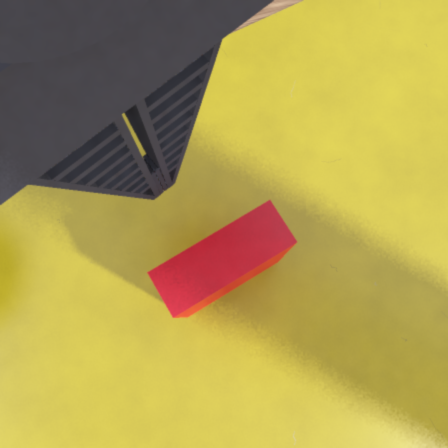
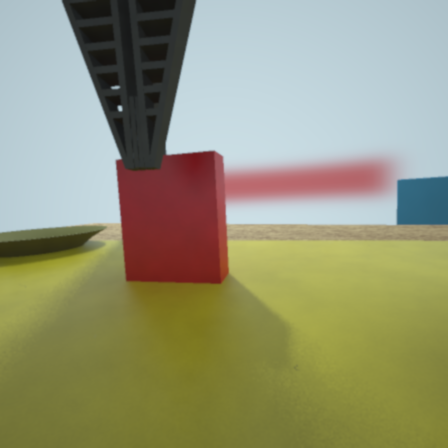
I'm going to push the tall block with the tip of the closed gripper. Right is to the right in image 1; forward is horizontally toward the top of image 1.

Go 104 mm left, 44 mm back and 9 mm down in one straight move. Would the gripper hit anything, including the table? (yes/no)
no
